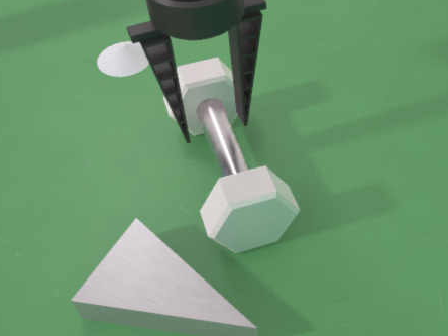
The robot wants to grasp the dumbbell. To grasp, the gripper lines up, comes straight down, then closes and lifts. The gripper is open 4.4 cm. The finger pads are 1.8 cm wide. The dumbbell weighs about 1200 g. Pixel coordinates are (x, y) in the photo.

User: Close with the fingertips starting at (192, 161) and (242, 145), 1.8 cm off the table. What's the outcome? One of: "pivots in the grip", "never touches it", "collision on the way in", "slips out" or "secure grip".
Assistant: secure grip
